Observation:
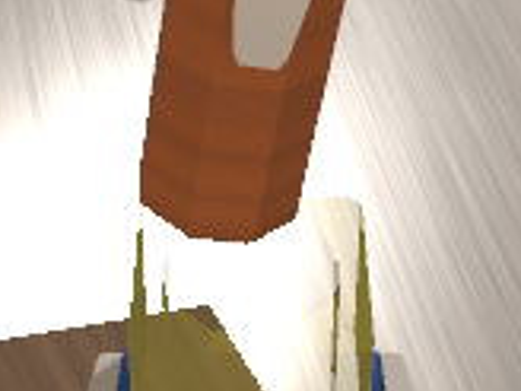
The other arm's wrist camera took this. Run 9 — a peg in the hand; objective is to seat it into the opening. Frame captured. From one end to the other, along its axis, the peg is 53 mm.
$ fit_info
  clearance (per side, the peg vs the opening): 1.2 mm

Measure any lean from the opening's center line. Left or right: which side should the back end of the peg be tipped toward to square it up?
Left

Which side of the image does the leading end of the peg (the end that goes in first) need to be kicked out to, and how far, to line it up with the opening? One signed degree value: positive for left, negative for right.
-9°

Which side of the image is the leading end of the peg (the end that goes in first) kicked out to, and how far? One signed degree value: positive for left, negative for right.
9°

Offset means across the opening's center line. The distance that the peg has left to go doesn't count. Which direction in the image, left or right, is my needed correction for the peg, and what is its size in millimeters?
Right, 3.7 mm

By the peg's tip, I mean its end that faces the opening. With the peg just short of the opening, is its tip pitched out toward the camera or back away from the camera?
Out toward the camera

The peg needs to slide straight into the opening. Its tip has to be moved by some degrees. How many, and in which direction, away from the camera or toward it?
3 degrees, away from the camera.

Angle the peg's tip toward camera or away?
away

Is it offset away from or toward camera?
Away

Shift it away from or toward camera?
Toward

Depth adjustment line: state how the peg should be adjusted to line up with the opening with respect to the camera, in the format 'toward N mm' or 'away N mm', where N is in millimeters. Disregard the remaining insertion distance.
toward 1.2 mm
